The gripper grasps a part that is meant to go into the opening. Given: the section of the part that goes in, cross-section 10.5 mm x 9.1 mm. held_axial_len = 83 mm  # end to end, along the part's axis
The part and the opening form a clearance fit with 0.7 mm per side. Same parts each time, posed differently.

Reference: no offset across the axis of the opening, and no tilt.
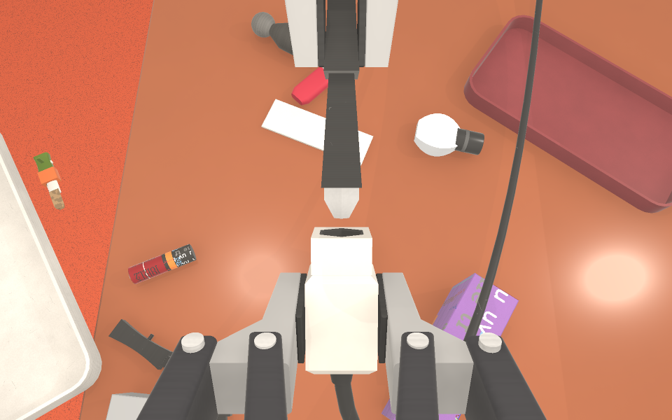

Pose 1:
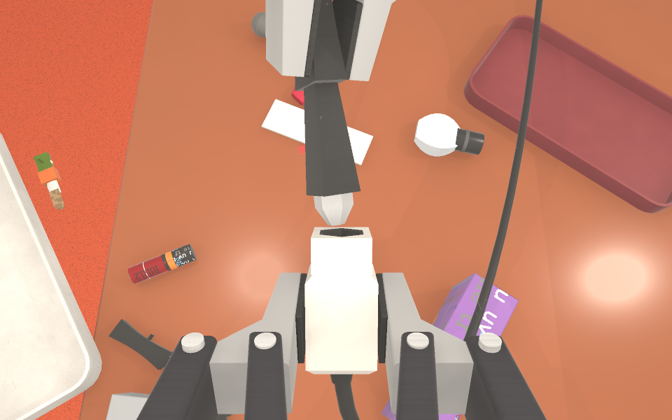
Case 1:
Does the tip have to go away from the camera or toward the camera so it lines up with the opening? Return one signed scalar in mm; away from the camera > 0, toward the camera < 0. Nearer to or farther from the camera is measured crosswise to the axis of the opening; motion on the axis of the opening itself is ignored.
-1.1
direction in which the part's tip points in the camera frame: [0.11, 0.99, 0.11]

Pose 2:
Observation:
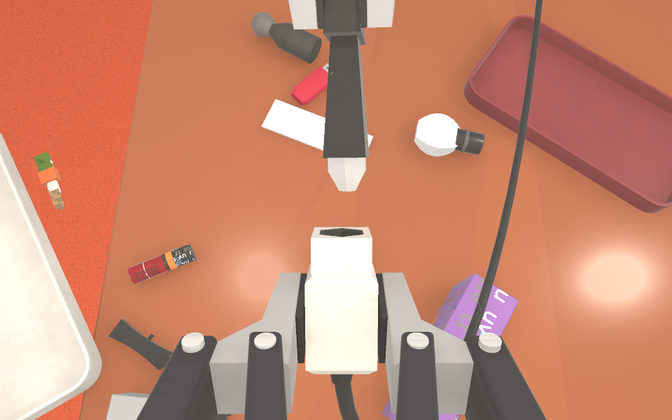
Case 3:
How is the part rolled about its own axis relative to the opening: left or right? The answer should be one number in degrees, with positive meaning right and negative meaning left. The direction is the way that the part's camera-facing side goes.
-7
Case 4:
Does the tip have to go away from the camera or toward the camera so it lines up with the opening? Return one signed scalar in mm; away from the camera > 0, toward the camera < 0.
5.6
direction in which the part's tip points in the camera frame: [0.01, 0.99, 0.14]

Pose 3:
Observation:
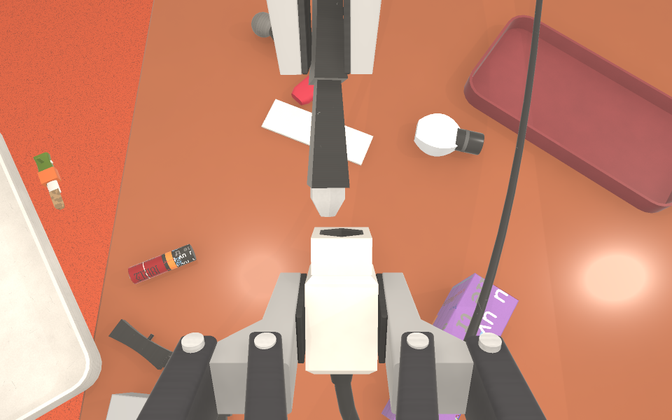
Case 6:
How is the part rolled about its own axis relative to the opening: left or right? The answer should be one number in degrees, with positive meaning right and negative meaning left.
10
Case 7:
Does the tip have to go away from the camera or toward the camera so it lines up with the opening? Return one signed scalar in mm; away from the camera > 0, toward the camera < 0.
-7.5
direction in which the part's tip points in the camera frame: [0.00, 0.99, 0.14]

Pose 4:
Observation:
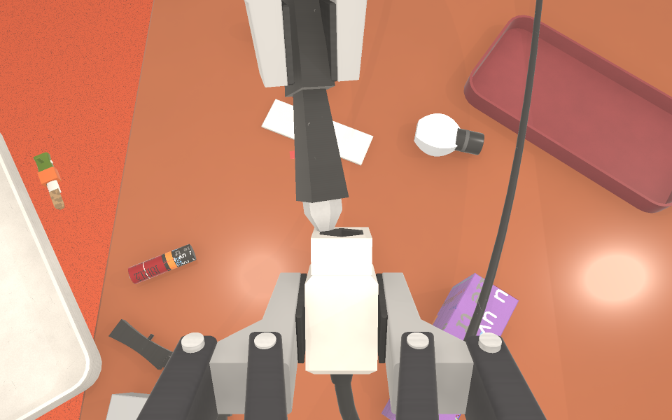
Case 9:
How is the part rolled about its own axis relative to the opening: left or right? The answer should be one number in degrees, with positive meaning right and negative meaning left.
24
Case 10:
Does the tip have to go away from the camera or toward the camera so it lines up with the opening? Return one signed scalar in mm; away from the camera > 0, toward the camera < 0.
-1.3
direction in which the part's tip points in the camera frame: [0.11, 0.99, 0.12]

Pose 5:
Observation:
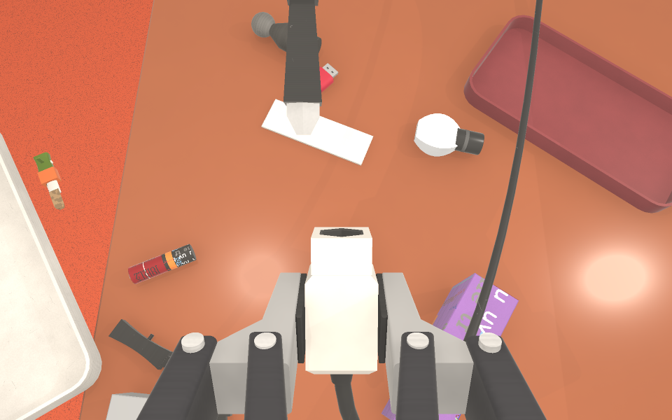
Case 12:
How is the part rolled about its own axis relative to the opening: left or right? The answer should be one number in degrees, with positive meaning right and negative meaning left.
3
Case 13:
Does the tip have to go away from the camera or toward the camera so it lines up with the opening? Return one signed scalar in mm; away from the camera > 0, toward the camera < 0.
-11.0
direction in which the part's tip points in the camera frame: [0.00, 0.99, 0.14]

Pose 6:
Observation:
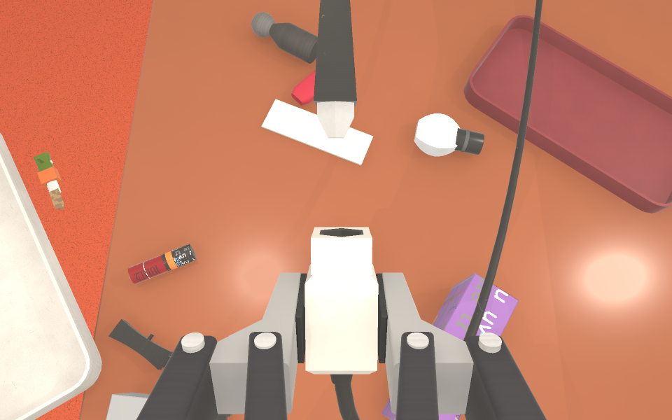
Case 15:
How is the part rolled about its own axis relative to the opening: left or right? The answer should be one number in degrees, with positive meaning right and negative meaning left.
-1
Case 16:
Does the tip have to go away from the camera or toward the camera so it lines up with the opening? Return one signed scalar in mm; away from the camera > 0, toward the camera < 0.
4.4
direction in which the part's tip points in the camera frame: [0.00, 0.99, 0.11]

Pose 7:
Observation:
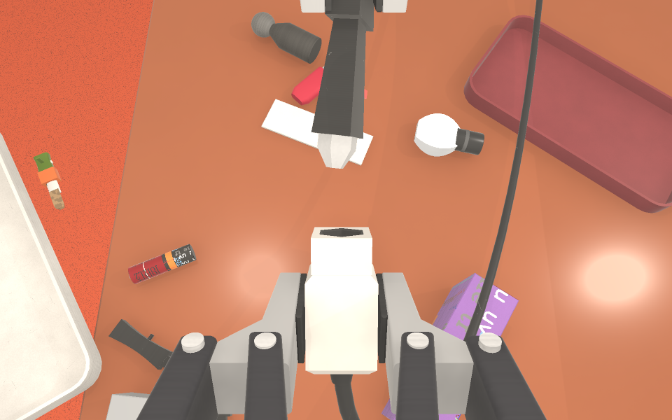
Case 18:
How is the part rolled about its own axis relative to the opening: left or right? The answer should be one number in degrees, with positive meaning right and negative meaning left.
-17
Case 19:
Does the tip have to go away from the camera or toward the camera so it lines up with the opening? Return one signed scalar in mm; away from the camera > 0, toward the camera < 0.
-0.5
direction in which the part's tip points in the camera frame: [-0.11, 0.98, 0.13]
